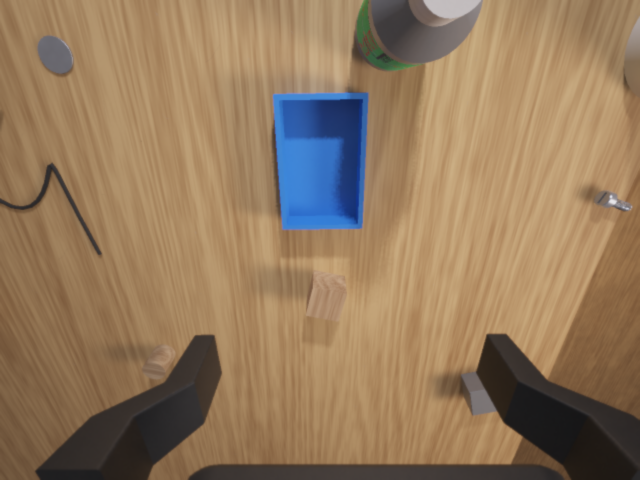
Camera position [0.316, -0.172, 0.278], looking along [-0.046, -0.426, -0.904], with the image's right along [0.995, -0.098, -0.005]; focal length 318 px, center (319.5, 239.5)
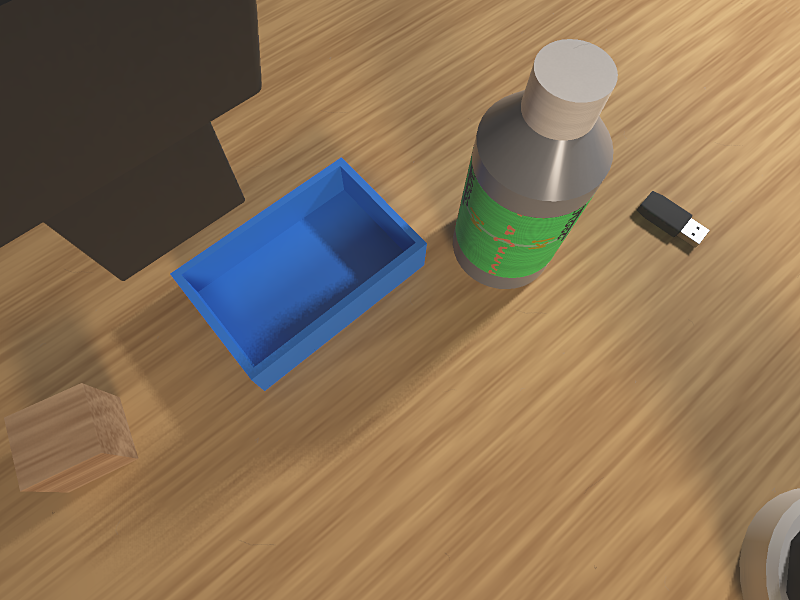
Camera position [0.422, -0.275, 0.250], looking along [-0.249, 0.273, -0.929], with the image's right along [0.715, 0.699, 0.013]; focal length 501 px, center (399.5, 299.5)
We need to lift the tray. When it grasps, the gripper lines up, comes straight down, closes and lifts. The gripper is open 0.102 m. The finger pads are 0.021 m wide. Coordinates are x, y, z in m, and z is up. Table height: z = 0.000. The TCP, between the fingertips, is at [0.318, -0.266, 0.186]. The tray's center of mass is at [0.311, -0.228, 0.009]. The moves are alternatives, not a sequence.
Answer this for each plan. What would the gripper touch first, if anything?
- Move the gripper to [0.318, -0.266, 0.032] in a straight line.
Nothing
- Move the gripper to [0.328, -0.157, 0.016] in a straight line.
The bottle
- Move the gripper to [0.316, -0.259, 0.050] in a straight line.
Nothing
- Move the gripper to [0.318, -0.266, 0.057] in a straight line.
Nothing
